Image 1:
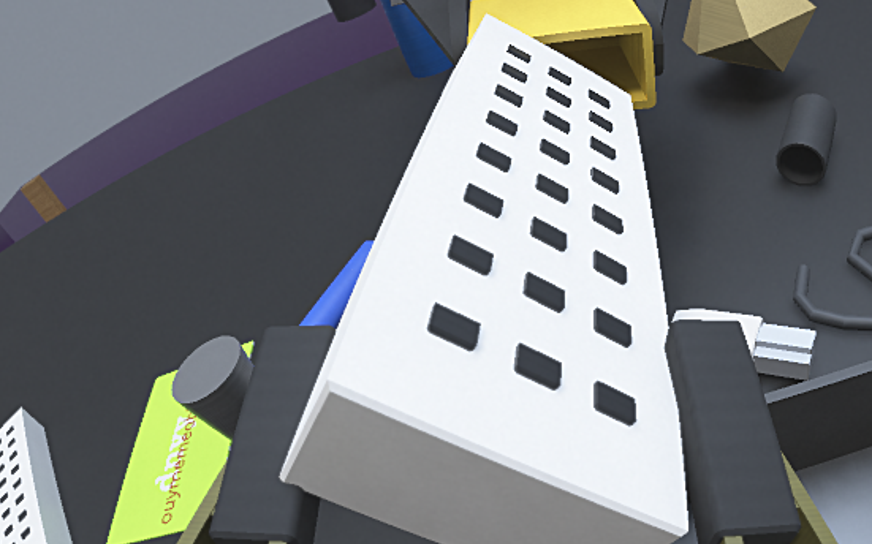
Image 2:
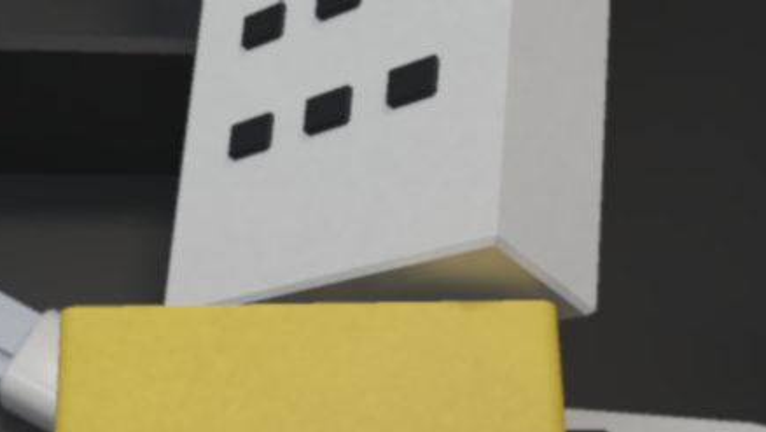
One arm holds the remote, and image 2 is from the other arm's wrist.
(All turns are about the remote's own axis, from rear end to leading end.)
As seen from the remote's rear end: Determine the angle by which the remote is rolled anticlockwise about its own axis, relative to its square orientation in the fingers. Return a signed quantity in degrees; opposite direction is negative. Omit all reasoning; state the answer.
-30
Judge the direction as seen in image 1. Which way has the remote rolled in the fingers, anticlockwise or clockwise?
clockwise
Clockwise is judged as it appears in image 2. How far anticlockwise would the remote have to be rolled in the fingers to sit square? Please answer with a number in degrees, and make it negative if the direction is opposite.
-30
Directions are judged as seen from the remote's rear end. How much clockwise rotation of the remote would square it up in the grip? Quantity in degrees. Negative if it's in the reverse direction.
-30
